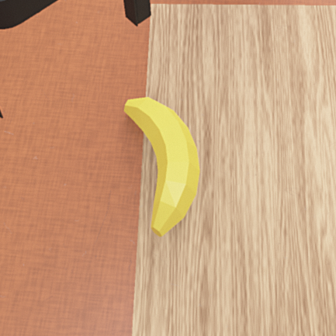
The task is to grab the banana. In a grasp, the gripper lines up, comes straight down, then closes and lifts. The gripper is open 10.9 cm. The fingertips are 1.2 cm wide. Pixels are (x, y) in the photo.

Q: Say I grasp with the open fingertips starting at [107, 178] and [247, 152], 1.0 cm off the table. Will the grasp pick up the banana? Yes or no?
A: Yes
